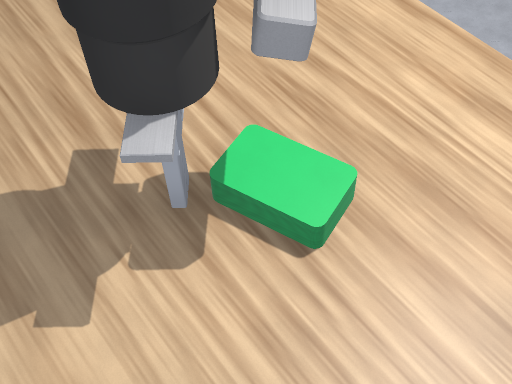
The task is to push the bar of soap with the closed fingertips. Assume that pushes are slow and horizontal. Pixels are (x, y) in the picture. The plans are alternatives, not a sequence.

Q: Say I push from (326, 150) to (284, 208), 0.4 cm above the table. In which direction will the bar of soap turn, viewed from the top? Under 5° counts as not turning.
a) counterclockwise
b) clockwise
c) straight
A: b

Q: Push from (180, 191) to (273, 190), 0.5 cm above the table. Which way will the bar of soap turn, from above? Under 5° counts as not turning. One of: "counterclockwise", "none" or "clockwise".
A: none

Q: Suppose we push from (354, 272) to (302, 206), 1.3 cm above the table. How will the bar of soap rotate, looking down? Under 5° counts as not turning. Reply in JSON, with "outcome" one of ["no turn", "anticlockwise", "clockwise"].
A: {"outcome": "no turn"}

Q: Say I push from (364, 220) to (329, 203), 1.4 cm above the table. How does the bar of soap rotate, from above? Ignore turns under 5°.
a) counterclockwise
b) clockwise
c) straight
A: c

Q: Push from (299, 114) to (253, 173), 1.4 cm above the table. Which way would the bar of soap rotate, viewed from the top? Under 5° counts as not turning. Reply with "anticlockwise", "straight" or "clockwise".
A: anticlockwise

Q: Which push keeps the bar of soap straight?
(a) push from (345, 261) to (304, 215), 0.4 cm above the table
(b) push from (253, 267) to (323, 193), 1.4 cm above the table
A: (a)
